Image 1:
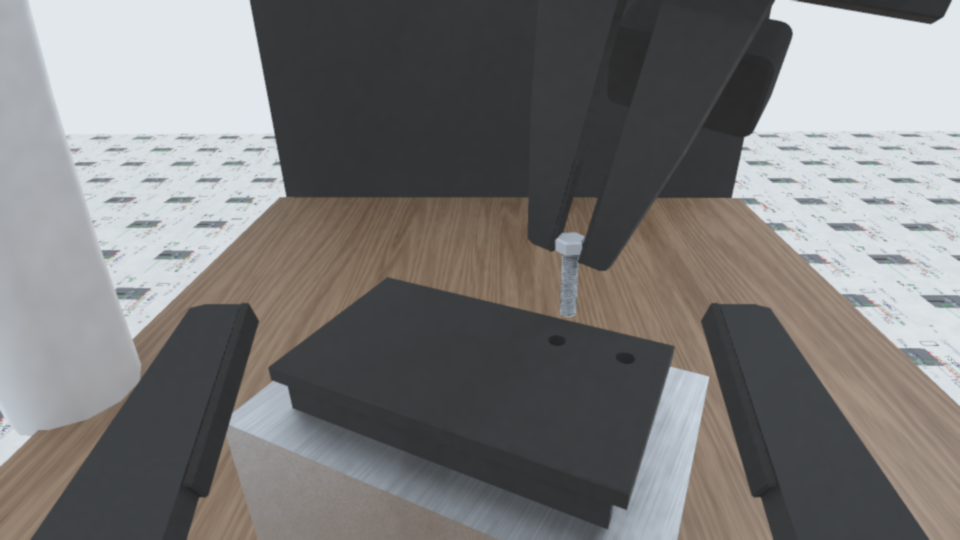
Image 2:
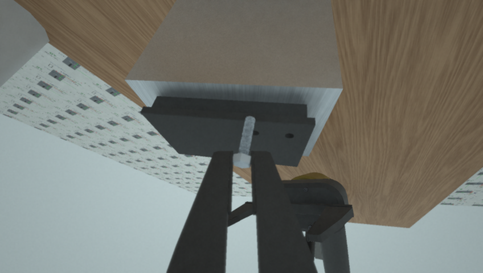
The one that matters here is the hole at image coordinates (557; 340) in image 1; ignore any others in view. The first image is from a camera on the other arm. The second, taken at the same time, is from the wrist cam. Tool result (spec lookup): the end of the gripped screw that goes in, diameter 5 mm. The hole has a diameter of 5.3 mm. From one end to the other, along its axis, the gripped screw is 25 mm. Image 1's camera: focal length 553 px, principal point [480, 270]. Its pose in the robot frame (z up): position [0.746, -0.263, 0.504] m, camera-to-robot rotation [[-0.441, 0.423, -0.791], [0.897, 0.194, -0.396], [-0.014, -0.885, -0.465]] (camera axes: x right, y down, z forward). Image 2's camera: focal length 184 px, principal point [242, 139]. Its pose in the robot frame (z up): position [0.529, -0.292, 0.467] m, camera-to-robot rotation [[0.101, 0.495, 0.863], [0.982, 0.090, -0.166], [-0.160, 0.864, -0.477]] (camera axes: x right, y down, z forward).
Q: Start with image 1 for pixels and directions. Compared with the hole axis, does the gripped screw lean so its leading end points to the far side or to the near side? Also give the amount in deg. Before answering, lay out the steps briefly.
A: Leading end at [567, 313]
20 mm back along its center line: [570, 254]
If it were straight, that would be at [572, 254]
The difference has a component of 0.3 px to the far side
At about 1.5 px/mm, that's 0.3 / 1.5 = 0.2 mm
Its tail end leans asin(0.2 / 20) = 1° that way, so its leading end points to the near side
=> near side, 1°
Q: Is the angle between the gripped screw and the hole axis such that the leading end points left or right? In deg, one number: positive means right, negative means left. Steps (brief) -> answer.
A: Leading end at [567, 313]
20 mm back along its center line: [570, 254]
If it were straight, that would be at [572, 254]
The difference has a component of 1.6 px left
At about 3.48 px/mm, that's 1.6 / 3.48 = 0.5 mm
Its tail end leans asin(0.5 / 20) = 1° that way, so its leading end points right
=> 1
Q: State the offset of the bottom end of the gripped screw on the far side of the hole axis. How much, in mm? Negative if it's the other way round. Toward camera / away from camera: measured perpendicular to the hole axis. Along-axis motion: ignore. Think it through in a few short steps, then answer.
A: Image 1: leading end at [567, 313], hole at [557, 340]
Image 2: leading end at [250, 119], hole at [254, 133]
Let g be the gap along the axis, d the offset away from image 1's camera, and s the offset to the right in image 1
s ≈ 2.7 mm
In image 1 it looks 8.6 mm out along the axis: 0.82 g + 0.57 d - 0.01 s = 8.6
In image 2 it looks -6.7 mm out along the axis: 0.86 g - 0.47 d - 0.21 s = -6.7
Solving: g = 0.6 mm, d = 14.2 mm
=> 14.2
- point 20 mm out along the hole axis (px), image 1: [560, 279]
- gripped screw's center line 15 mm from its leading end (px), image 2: [245, 144]
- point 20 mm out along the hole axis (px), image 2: [249, 165]
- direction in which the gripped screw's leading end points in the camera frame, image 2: [0.18, -0.86, 0.48]
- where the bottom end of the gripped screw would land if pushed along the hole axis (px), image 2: [250, 118]
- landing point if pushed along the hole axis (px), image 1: [567, 314]
